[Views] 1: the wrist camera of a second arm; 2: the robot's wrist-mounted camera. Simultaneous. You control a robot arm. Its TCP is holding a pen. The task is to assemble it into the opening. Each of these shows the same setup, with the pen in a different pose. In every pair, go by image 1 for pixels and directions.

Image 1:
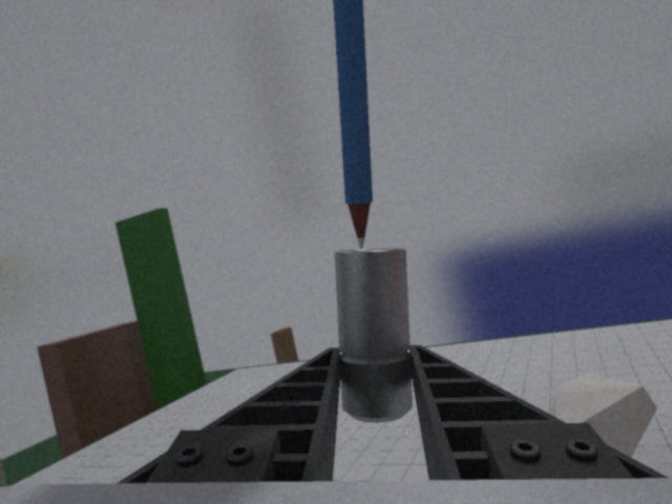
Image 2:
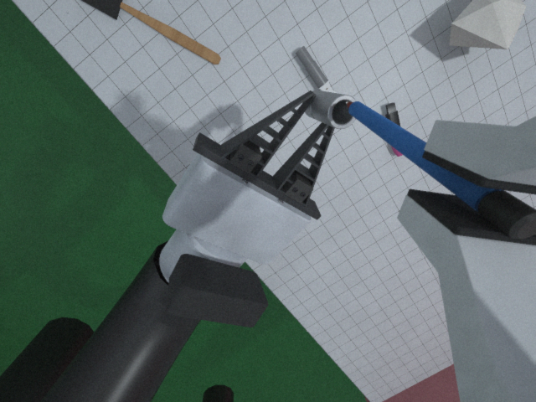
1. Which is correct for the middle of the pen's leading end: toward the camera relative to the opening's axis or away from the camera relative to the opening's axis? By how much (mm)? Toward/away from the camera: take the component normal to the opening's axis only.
away, 5.2 mm

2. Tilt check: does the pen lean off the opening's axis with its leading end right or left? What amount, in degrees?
0°
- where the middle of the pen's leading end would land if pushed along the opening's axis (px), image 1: (361, 249)
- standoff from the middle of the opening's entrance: 0.2 mm

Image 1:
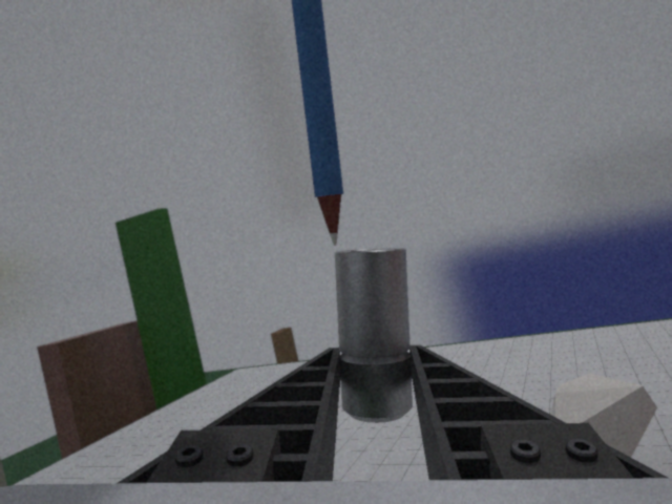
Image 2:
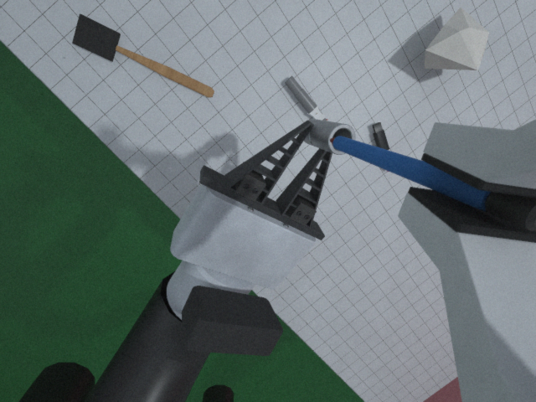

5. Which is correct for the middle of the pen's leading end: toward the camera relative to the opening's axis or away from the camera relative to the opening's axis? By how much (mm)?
toward, 4.2 mm

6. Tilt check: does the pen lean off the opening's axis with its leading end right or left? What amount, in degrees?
right, 4°
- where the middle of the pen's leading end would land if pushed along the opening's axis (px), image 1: (335, 251)
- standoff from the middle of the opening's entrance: 1.6 mm

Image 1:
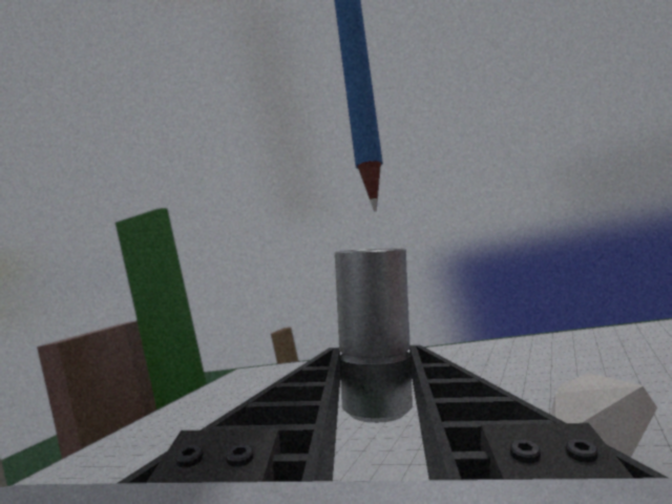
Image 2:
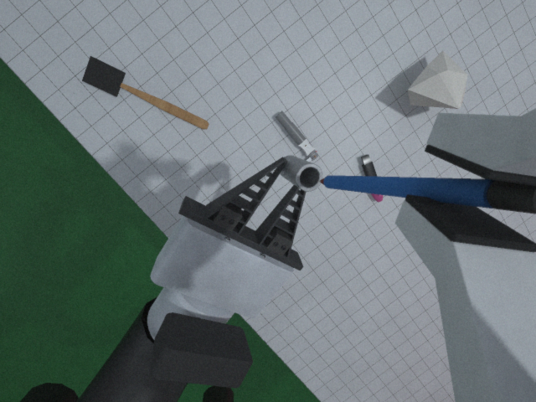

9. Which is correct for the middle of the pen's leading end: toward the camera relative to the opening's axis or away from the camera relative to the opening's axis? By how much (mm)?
away, 1.1 mm

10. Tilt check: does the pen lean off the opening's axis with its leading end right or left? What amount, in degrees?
right, 5°
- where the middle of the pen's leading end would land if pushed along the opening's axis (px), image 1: (377, 249)
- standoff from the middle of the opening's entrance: 10.3 mm

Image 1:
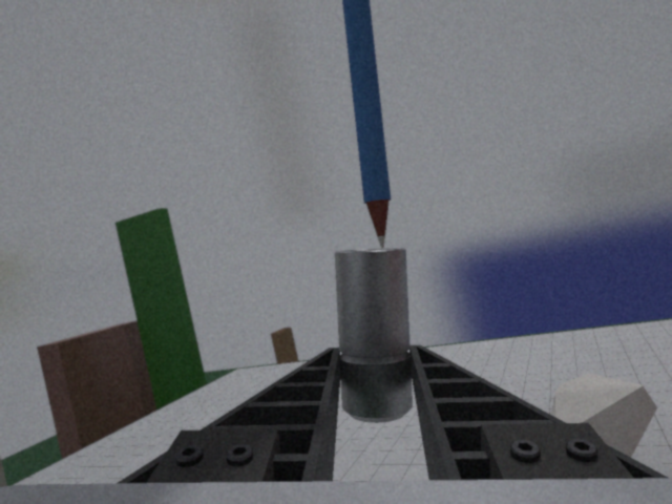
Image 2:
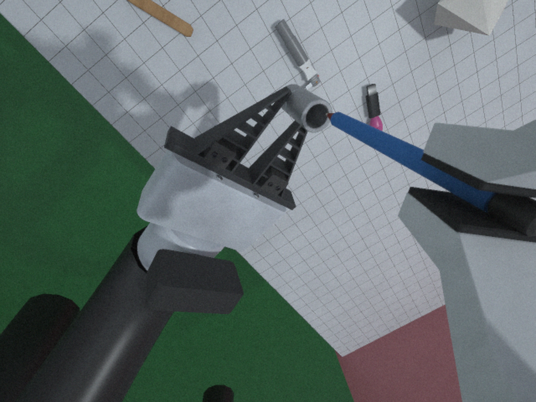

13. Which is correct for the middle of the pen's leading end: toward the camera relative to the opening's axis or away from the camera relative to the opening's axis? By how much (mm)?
away, 4.4 mm

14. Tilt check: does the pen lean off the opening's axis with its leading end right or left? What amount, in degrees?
right, 4°
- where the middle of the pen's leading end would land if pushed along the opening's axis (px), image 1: (382, 248)
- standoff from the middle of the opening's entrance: 0.2 mm
